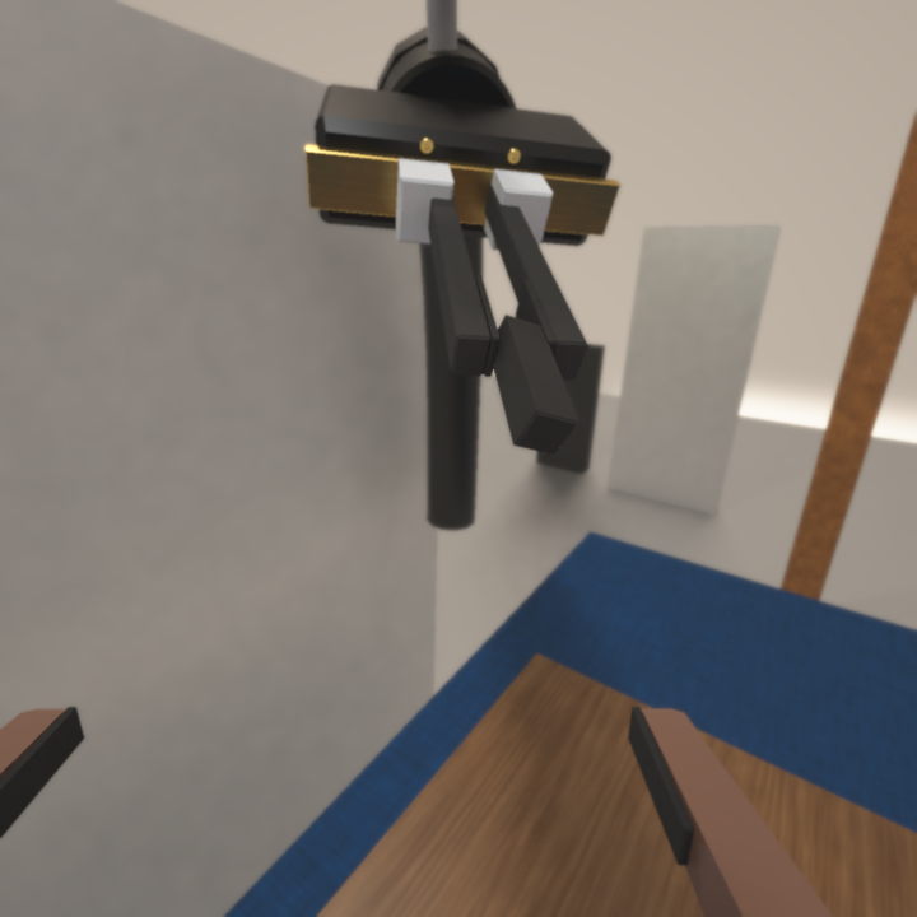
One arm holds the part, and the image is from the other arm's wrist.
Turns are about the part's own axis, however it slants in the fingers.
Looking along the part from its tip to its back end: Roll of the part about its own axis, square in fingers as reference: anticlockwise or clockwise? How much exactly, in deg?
Clockwise, 14.9°
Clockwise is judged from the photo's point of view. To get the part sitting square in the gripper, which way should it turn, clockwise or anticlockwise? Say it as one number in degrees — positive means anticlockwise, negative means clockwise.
14.9
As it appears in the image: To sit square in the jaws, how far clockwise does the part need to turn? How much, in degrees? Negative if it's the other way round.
-14.9
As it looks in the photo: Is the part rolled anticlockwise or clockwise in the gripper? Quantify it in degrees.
Clockwise, 14.9°
